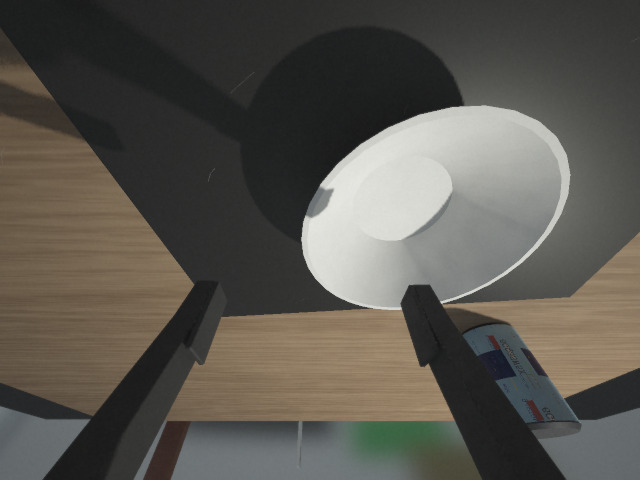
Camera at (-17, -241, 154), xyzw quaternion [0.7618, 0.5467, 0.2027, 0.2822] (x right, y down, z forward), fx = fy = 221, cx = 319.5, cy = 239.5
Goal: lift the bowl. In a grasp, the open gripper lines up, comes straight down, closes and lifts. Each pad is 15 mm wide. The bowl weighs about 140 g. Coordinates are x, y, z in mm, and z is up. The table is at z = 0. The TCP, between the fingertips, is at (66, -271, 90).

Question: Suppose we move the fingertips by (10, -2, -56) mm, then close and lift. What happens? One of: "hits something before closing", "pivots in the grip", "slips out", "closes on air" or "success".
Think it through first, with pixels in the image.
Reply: Open fingertips: (257, 233) and (379, 236)
Their height above the table: 34 mm
Way in: clear.
The fingers overlap it by 17 mm from their tips.
Width at the pads: 16 mm
Once gripped, the pads press on it about 20° from head-on.
Weight: about 140 g
Center of mass: (407, 217), 68 mm horizontally from the middle of where it's gripped
That's more twist than the pads can resist.
Answer: pivots in the grip

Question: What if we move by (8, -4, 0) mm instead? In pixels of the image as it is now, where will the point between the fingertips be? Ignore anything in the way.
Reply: (312, 303)

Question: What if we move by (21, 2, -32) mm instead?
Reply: (328, 269)

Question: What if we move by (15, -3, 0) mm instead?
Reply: (318, 310)

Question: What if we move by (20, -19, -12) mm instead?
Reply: (296, 301)
